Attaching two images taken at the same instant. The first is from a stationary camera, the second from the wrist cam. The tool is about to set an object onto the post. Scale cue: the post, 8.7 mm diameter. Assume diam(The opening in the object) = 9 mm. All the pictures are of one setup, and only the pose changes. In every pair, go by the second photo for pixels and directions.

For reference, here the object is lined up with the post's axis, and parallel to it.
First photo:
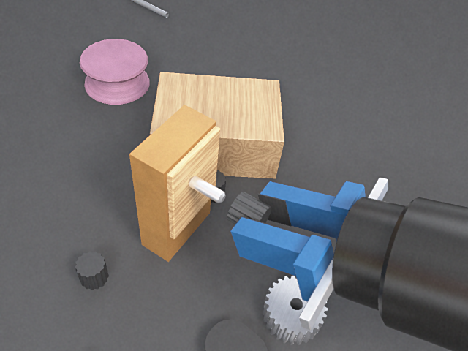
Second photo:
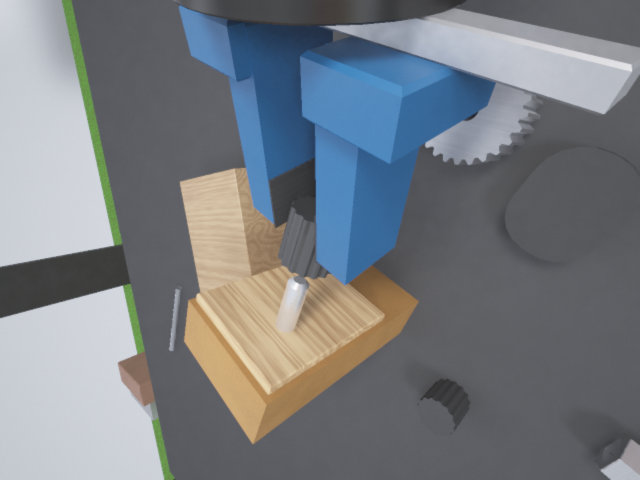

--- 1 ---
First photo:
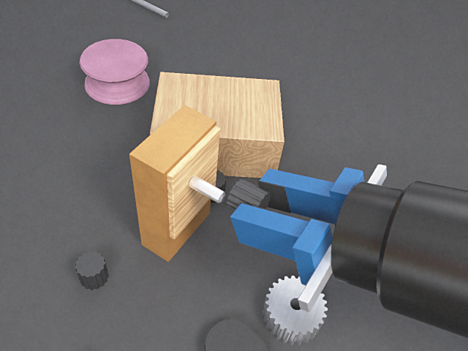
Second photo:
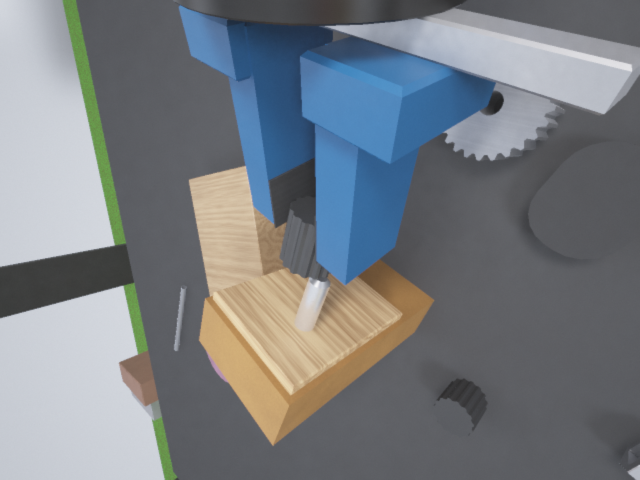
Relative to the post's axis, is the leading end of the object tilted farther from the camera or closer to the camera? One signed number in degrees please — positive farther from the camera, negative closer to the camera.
3
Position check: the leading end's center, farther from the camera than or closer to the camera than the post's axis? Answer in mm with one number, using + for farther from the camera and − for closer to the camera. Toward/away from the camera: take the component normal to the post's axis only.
1.1
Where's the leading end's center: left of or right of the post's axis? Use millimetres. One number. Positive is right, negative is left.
-7.0
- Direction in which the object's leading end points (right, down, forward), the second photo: [-0.23, 0.80, 0.55]

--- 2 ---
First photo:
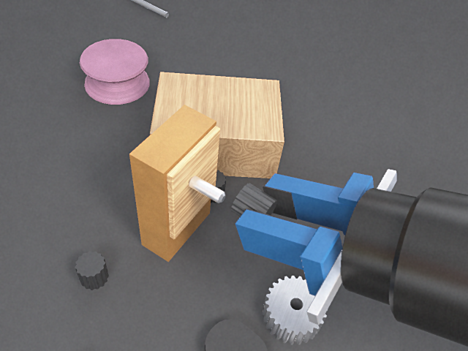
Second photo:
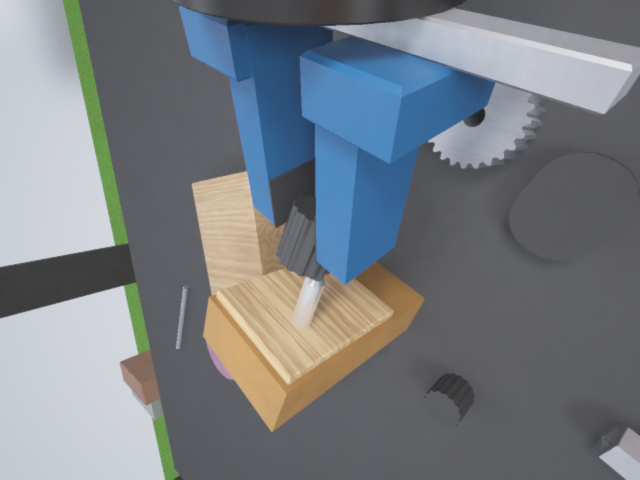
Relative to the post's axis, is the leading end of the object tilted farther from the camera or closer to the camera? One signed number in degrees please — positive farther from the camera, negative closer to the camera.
-1
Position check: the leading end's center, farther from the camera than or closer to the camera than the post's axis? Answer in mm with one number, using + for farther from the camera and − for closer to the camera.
-8.4
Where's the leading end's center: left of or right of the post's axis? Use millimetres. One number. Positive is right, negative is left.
-6.8
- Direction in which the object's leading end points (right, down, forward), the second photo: [-0.33, 0.81, 0.49]

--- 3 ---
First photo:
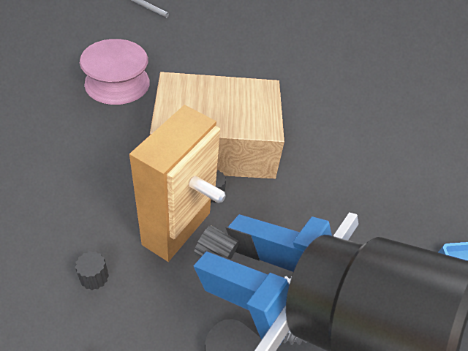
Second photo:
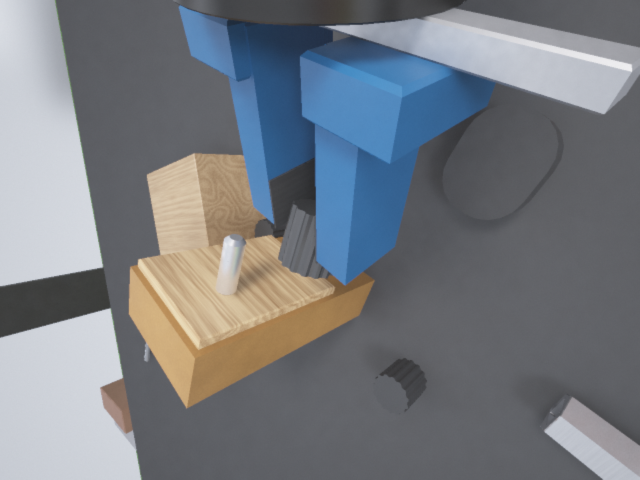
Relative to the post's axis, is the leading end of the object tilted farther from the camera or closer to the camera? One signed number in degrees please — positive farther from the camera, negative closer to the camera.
-5
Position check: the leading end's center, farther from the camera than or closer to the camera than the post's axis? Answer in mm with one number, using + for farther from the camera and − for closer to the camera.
-11.5
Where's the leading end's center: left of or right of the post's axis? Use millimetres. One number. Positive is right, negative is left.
28.3
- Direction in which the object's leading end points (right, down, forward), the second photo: [-0.28, 0.89, 0.36]

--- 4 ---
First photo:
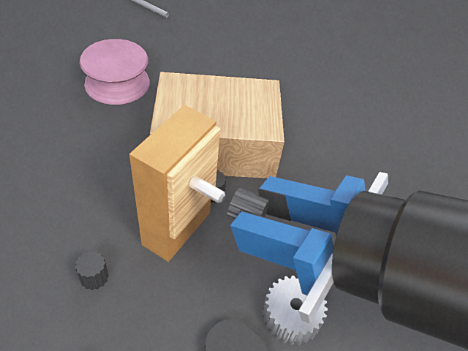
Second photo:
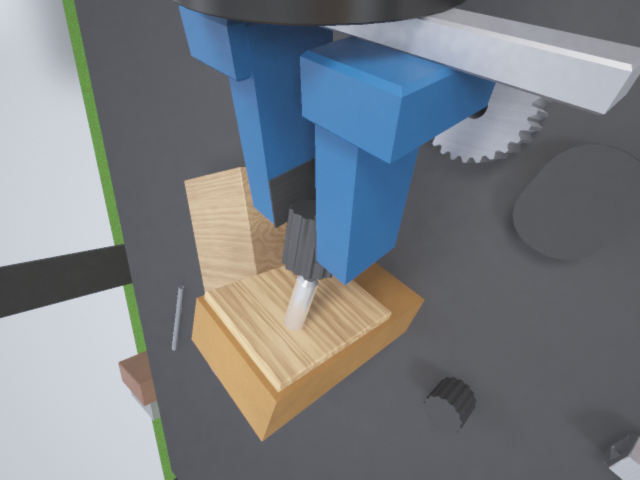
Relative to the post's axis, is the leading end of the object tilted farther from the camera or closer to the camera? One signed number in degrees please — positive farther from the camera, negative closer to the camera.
-5
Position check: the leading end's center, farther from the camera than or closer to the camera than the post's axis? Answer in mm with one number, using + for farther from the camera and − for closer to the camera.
-2.5
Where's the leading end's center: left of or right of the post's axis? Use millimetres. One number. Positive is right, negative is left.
-1.1
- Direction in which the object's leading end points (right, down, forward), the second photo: [-0.17, 0.89, 0.43]

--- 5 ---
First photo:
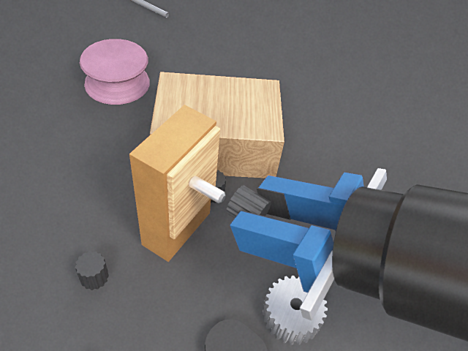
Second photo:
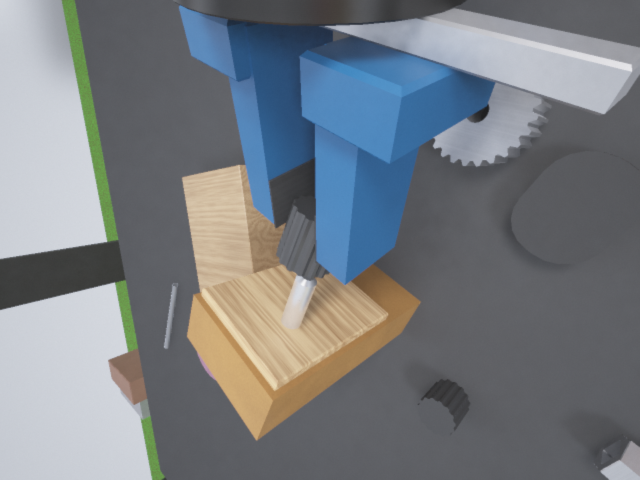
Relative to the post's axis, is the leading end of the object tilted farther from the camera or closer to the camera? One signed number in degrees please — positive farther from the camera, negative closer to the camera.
-1
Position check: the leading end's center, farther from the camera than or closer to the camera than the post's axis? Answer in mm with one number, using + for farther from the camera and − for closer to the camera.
-1.5
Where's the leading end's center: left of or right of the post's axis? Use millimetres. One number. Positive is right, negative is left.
-3.6
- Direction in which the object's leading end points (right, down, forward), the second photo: [-0.34, 0.81, 0.49]
